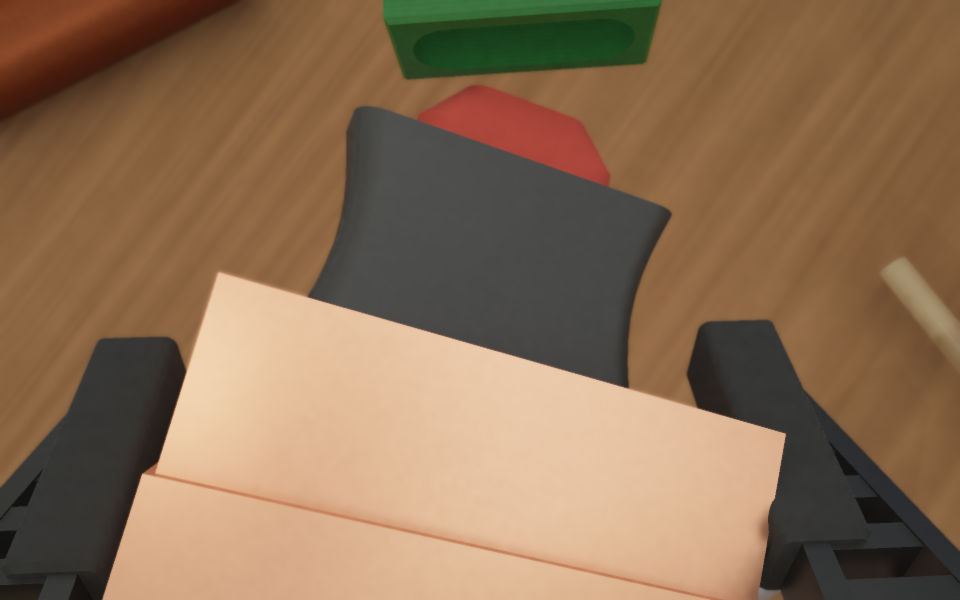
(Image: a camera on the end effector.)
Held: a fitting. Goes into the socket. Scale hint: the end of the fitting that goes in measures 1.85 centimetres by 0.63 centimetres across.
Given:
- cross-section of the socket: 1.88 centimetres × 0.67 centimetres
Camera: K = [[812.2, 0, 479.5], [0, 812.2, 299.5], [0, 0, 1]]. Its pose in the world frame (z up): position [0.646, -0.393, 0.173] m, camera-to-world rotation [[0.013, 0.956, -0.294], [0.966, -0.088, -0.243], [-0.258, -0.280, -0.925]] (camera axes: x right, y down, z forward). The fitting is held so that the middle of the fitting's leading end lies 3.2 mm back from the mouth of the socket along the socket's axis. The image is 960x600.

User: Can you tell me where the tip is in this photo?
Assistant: (525, 110)
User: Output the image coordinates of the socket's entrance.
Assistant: (523, 45)
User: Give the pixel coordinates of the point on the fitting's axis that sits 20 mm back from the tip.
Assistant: (472, 321)
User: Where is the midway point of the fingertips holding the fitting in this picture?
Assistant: (442, 355)
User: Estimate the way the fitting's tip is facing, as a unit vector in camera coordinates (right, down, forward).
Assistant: [0.24, -0.95, 0.18]
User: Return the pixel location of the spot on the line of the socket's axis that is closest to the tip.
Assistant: (524, 80)
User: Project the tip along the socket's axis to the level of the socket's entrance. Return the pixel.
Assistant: (523, 77)
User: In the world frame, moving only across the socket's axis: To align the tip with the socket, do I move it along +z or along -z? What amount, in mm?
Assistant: +z, 5.5 mm
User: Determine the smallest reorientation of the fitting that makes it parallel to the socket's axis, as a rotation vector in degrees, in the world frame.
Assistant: [1, 2, 16]
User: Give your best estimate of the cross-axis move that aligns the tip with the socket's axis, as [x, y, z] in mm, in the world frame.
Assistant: [0.4, 1.1, 5.5]
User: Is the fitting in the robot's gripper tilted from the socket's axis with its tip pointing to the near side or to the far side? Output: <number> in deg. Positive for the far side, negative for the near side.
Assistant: 0
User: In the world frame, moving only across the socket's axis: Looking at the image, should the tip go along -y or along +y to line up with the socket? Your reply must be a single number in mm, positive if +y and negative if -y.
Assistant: 1.1
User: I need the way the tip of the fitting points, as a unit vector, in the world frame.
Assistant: [-0.96, 0.27, 0.04]
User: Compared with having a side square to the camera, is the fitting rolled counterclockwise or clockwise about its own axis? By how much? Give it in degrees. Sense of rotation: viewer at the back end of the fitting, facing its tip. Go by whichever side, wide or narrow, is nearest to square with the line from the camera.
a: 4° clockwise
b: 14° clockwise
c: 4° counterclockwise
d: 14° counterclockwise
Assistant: b
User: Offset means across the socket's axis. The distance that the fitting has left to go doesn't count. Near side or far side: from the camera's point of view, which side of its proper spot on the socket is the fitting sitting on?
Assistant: Far side
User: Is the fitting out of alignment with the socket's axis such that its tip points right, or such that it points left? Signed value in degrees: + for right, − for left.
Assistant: 16
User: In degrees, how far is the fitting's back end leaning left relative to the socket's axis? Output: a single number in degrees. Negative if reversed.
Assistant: 16
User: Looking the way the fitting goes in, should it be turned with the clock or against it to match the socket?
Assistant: Against it
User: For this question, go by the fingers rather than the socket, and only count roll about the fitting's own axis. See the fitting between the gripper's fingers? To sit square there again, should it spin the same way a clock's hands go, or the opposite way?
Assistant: It should spin the opposite way to a clock's hands, by 14°.
